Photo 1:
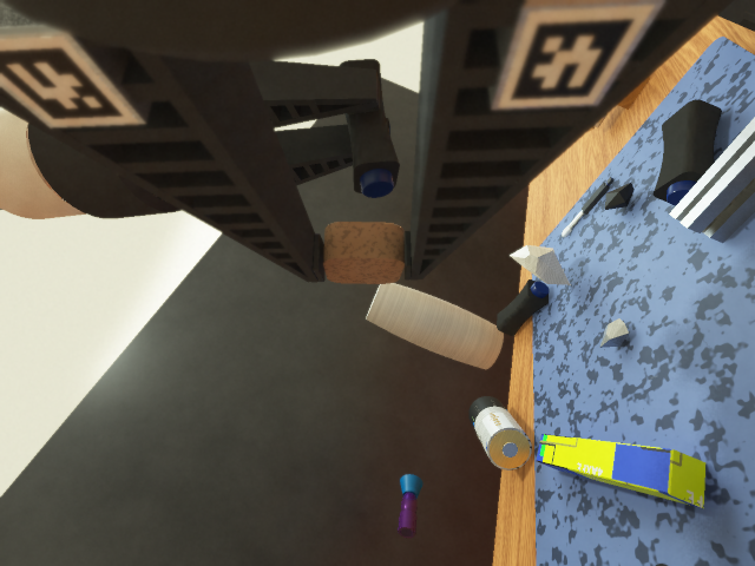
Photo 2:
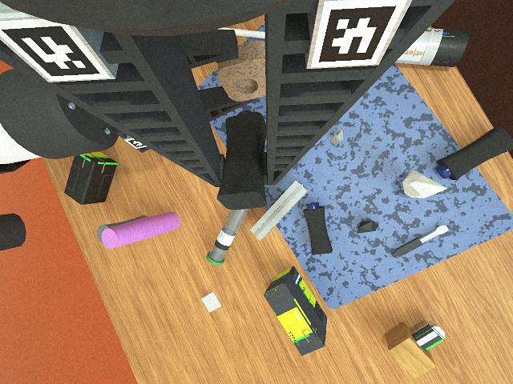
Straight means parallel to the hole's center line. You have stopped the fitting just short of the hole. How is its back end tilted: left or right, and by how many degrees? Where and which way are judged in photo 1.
Left, 8.7°

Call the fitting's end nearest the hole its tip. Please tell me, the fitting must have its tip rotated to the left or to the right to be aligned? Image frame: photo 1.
To the left.

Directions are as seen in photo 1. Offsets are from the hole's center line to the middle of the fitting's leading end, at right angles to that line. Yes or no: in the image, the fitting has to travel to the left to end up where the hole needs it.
Yes

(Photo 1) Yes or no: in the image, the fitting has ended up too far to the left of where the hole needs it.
No

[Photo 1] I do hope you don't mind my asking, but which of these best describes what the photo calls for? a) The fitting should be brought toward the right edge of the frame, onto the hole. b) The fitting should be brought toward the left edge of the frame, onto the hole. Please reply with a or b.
b
